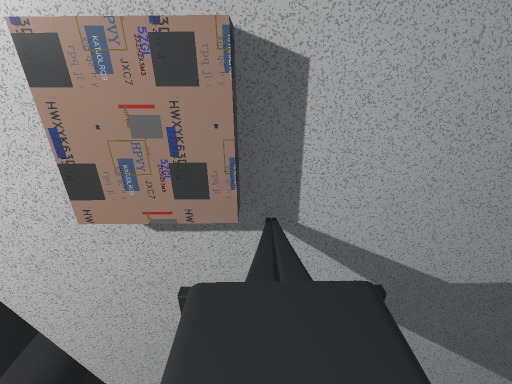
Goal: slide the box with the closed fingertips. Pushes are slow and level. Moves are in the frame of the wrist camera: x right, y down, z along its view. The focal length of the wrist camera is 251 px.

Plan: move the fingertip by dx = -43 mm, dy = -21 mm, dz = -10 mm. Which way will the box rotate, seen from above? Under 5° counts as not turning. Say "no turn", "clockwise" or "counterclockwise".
clockwise
